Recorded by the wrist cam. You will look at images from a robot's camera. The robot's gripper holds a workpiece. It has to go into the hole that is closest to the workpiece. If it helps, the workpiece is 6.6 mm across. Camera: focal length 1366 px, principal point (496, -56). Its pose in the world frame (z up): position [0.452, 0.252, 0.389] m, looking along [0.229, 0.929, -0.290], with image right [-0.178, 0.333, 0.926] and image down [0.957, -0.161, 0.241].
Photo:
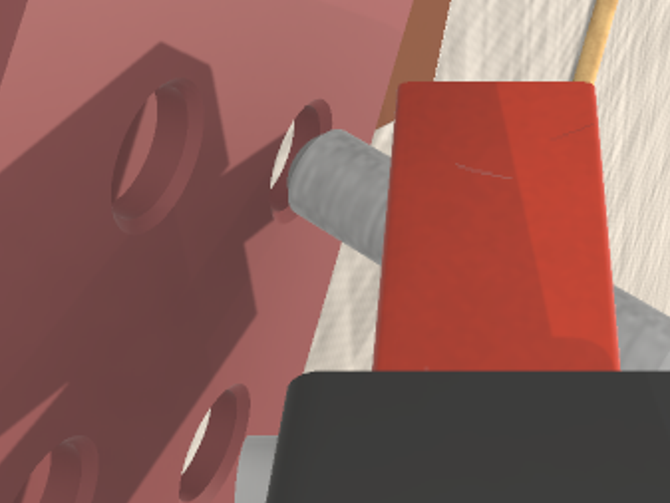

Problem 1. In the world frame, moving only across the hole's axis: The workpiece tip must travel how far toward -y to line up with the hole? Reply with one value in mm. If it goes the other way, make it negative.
-0.3
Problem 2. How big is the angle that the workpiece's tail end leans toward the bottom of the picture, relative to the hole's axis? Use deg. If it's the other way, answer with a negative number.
11
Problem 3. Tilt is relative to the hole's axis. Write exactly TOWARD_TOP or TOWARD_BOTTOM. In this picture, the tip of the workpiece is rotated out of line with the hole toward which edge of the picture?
TOWARD_TOP
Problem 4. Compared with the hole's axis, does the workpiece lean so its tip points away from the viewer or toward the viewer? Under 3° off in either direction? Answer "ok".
away
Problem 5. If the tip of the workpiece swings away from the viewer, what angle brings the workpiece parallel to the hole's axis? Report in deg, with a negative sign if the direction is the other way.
-9
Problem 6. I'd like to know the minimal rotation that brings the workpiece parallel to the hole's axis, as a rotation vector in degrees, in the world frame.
[-13, -6, 0]
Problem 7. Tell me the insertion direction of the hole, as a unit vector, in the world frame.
[0.00, 0.00, -1.00]
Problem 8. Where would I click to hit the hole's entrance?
(302, 161)
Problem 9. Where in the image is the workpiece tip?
(309, 164)
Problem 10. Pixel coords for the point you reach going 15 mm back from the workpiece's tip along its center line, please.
(477, 265)
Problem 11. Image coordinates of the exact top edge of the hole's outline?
(320, 108)
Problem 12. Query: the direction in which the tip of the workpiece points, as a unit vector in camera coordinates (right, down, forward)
[-0.80, -0.37, 0.47]
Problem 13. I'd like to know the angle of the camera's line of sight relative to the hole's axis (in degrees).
68
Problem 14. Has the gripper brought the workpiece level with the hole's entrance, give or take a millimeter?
yes
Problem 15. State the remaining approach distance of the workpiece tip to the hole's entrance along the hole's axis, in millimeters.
0.7 mm
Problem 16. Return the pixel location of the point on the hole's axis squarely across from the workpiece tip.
(310, 164)
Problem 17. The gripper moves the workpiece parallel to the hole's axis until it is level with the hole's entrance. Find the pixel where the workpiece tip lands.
(300, 162)
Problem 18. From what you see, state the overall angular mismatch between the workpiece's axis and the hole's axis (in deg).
14
